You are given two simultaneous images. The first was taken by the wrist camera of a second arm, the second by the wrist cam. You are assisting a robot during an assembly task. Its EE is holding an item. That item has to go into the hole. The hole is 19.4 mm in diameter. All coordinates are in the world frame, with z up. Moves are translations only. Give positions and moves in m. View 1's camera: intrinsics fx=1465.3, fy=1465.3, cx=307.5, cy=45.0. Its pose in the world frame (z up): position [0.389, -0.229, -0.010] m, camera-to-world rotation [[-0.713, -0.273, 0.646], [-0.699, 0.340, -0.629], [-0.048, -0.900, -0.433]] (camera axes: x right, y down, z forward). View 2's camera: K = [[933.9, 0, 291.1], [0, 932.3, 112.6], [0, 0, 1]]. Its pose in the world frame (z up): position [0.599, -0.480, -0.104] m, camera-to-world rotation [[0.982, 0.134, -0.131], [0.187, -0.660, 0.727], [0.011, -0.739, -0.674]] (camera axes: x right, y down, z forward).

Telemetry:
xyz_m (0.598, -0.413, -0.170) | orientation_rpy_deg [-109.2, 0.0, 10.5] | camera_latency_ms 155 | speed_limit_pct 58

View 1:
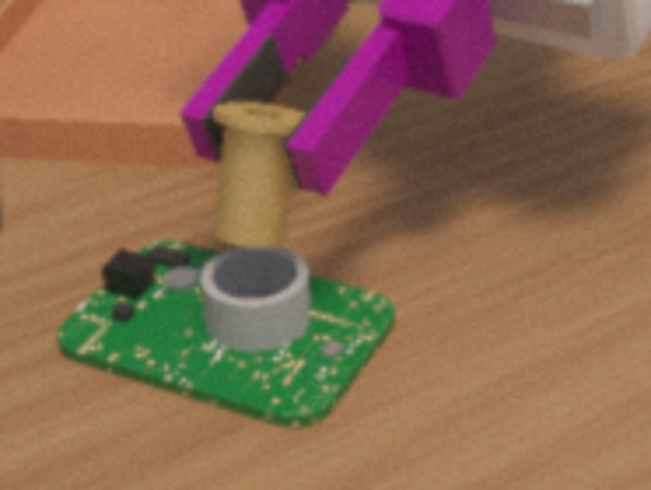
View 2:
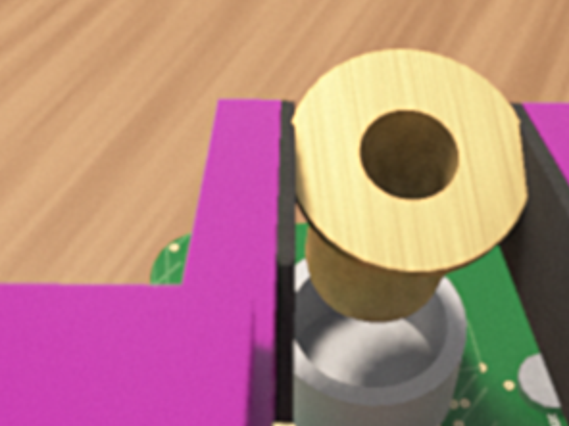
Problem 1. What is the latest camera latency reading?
155 ms

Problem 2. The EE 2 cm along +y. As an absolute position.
(0.598, -0.393, -0.170)

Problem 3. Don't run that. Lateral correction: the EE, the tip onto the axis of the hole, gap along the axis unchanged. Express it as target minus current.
(0.000, -0.001, 0.000)
